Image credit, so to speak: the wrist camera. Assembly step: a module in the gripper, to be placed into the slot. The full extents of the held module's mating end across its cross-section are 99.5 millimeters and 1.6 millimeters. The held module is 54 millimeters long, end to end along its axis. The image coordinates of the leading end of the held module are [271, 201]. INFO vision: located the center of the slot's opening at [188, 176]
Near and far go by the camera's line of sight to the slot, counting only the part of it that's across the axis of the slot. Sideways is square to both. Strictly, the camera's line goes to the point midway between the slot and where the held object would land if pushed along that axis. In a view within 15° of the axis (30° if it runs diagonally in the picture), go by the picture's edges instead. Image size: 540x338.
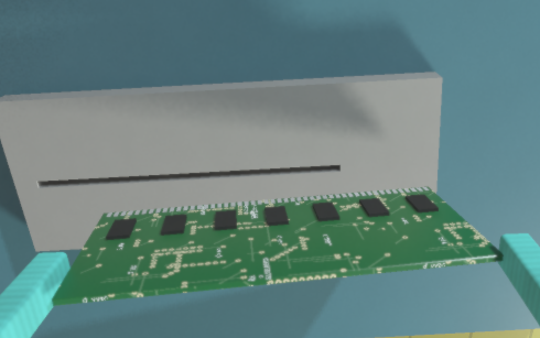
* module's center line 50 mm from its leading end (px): [286, 271]
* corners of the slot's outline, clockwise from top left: [43, 181], [333, 165], [333, 171], [45, 187]
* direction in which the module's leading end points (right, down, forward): [-0.15, -0.40, 0.90]
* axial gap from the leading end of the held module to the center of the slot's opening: 17 mm
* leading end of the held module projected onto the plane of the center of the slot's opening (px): [274, 182]
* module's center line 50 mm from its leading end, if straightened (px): [260, 283]
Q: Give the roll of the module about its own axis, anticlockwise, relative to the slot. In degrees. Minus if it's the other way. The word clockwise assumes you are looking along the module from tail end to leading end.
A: -1
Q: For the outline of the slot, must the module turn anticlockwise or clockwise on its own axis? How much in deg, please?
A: anticlockwise, 1°
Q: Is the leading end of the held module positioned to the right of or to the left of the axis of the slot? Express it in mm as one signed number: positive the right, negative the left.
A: 27
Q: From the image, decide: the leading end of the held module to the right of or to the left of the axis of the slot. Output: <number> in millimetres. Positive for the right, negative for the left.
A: 27
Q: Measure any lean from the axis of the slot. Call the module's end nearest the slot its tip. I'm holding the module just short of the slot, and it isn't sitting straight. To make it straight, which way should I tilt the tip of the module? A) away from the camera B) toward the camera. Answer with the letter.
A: B
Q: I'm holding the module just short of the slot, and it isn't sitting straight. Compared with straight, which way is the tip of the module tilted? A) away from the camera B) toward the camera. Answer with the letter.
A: A
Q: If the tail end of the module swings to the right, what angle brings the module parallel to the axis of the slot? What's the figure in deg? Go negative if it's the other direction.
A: -5
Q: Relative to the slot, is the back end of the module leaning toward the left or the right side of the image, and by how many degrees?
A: Toward the right side, 5 degrees
